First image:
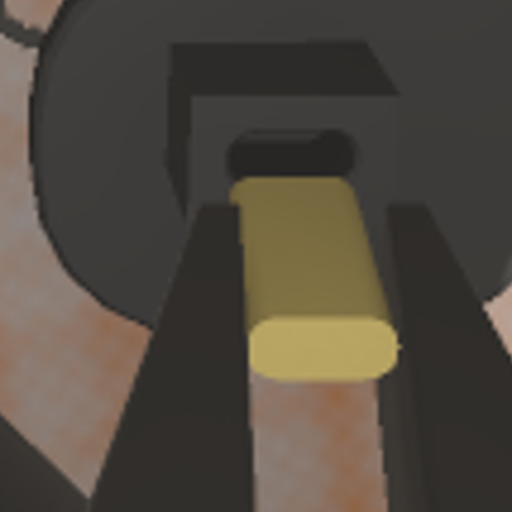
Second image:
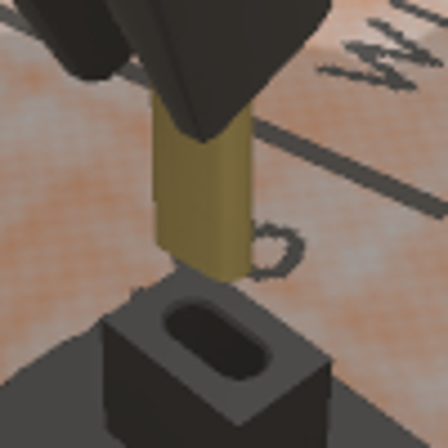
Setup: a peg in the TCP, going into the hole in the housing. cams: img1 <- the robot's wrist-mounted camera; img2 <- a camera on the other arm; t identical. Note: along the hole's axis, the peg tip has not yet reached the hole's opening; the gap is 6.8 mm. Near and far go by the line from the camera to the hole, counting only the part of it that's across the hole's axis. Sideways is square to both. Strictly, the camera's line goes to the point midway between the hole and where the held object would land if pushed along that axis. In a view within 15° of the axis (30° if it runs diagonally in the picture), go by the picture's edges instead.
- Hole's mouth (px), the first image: (293, 161)
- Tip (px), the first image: (292, 202)
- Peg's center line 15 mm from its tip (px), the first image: (308, 280)
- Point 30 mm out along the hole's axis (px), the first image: (392, 367)
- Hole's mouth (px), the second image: (215, 337)
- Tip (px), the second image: (203, 252)
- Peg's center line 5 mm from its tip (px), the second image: (202, 186)
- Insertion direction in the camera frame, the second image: [0.00, 0.79, 0.61]
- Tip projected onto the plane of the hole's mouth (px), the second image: (202, 328)
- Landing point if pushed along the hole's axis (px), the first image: (273, 162)
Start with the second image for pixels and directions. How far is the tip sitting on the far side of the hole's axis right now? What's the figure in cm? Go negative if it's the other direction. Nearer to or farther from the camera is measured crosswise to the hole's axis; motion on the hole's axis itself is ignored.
0.1
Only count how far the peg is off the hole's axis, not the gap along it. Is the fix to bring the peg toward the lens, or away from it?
Toward the lens, 1 mm.
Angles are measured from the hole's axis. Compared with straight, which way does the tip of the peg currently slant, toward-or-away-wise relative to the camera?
Toward the camera
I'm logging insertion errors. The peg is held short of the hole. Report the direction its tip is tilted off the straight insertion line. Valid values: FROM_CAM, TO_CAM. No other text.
TO_CAM
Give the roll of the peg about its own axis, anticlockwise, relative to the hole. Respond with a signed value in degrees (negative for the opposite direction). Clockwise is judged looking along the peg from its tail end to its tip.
1.3
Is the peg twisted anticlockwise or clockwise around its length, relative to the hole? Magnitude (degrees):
1.3° anticlockwise
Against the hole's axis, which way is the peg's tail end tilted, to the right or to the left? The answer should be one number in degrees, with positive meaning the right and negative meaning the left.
-1.0
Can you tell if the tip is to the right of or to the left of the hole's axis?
Left
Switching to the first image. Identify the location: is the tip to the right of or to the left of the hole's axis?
Left
